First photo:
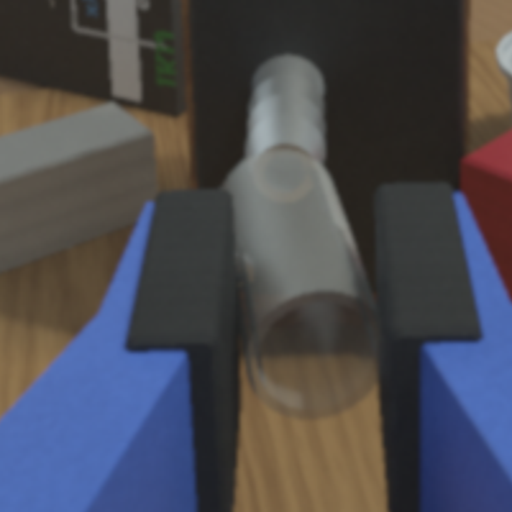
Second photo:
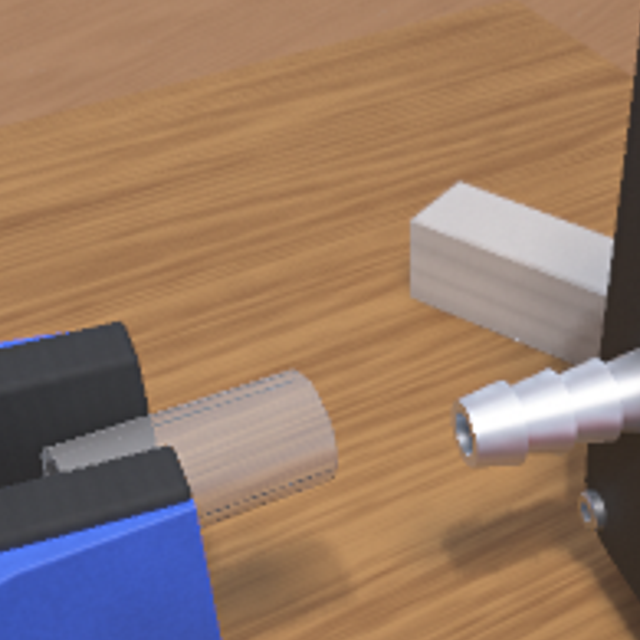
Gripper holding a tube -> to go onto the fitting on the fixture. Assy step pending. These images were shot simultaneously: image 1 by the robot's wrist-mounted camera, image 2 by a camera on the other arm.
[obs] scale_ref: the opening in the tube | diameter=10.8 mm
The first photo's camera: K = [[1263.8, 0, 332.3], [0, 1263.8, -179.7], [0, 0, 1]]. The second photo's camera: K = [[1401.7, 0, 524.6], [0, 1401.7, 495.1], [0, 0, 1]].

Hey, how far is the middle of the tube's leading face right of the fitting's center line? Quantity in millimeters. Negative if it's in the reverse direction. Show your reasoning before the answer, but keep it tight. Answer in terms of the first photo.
Leading end at [276, 202], fitting at [284, 173]
Gap along the axis ≈ 18.2 mm
Pushed straight on, it lands at [279, 127]
Its miss has a component of 6.9 px left
Scale that way ≈ 8.0 px/mm
Offset = 6.9 / 8.0 = 0.9 mm
Answer: -0.9
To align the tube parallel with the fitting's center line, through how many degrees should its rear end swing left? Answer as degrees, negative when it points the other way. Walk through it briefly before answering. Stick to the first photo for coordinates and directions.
Leading end at [276, 202]
20 mm back along its center line: [304, 306]
If it were straight, that would be at [271, 310]
The difference has a component of 32.5 px right
At about 10.5 px/mm, that's 32.5 / 10.5 = 3.1 mm
Its rear end leans asin(3.1 / 20) = 9° that way, so its leading end points left
Answer: 9
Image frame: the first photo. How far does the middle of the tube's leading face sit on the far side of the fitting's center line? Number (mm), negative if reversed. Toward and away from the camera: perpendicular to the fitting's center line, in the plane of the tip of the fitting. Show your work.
The first photo: leading end at [276, 202], fitting at [284, 173]
The second photo: leading end at [312, 425], fitting at [464, 433]
Let g be the gap along the axis, d the offset away from the first photo's camera, and s the offset to the right in the first photo
s ≈ -0.9 mm
In the first photo it looks 3.1 mm out along the axis: 0.47 g + 0.88 d = 3.1
In the second photo it looks 16.1 mm out along the axis: 0.95 g + 0.23 d - 0.21 s = 16.1
Solving: g = 18.3 mm, d = -6.2 mm
Answer: -6.2
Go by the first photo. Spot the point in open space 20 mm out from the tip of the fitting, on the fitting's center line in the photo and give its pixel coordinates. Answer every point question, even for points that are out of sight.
[282, 262]
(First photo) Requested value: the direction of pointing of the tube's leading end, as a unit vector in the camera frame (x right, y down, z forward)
[-0.18, -0.21, 0.96]
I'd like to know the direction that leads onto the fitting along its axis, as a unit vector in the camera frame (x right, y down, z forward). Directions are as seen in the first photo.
[-0.02, -0.22, 0.98]
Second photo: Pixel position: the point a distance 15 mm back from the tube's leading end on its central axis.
[183, 469]
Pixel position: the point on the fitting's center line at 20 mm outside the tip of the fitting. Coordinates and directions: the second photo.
[299, 473]
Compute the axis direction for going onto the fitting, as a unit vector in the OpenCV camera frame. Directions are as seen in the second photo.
[0.91, -0.24, 0.34]
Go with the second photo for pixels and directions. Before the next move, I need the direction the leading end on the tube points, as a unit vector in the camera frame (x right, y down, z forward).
[0.83, -0.33, 0.44]
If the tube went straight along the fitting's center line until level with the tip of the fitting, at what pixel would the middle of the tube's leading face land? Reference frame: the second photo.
[464, 390]
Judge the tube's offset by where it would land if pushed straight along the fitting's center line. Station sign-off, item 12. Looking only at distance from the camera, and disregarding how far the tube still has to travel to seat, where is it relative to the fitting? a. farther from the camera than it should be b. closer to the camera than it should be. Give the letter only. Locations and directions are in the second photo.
b
